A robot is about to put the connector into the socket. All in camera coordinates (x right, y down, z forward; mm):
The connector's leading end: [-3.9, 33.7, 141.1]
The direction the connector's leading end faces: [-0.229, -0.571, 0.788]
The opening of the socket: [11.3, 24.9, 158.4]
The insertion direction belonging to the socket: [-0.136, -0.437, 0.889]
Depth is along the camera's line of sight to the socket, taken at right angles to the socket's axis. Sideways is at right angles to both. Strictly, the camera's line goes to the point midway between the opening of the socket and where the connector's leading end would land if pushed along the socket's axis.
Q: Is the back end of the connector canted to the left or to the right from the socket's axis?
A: right
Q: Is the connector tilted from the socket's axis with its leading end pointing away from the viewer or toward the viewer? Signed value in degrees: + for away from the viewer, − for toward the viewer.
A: -10.5
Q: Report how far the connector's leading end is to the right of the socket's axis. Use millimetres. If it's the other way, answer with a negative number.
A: -17.3
